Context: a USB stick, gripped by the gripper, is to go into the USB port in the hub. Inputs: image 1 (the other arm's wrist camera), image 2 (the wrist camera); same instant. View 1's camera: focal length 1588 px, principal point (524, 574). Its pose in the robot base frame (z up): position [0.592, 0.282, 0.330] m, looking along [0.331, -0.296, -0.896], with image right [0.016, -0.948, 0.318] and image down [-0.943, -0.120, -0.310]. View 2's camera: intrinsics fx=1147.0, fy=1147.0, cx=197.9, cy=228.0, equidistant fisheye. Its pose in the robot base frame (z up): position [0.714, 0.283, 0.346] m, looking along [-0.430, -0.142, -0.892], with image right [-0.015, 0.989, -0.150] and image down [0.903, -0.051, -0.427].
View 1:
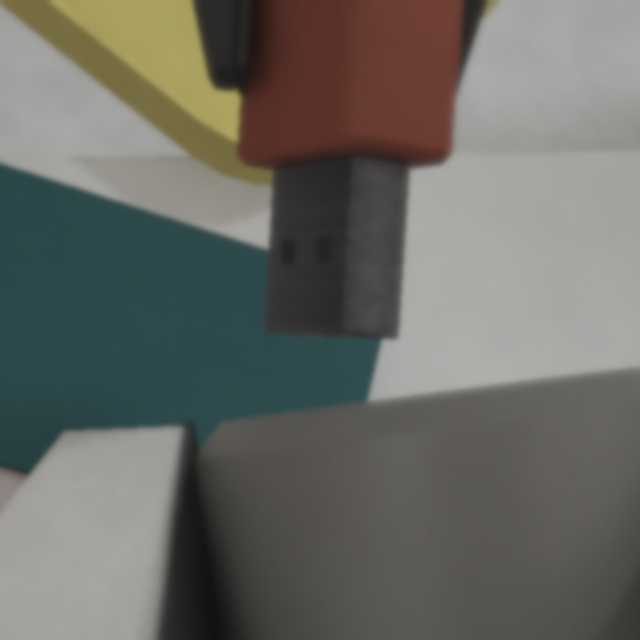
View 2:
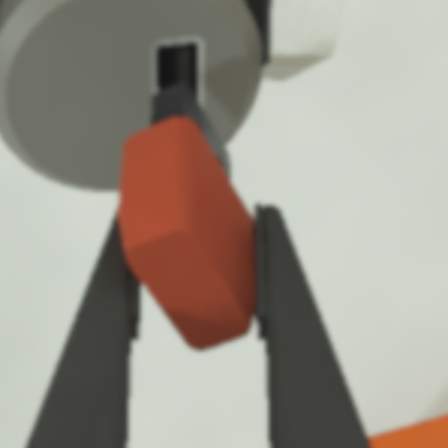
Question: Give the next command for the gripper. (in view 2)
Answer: Swing the USB stick's back end 11 deg right and 5 deg to the far side, pivoting on its tip. Turn it 27 deg clockwise, as seen from its back end. Shift the USB stick 2.2 mm to the near side. Then guide it straight in.
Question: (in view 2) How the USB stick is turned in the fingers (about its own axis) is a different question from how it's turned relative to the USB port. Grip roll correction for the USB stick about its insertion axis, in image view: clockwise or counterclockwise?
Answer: clockwise
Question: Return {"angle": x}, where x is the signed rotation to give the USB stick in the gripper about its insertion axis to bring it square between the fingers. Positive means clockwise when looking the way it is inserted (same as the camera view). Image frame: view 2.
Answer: {"angle": 27}
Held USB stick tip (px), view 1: (329, 336)
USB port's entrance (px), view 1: (350, 405)
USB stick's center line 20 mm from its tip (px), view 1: (347, 46)
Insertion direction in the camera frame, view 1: [0.13, 0.99, 0.11]
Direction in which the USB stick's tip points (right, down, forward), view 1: [-0.08, 0.99, 0.11]
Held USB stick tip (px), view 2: (192, 125)
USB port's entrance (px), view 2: (178, 88)
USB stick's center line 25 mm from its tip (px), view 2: (191, 262)
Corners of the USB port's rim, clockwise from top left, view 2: (156, 45), (199, 41), (198, 128), (157, 133)
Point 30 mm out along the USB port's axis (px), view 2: (234, 249)
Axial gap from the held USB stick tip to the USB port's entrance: 5.1 mm
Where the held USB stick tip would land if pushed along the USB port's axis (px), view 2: (183, 101)
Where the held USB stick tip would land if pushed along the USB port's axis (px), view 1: (339, 407)
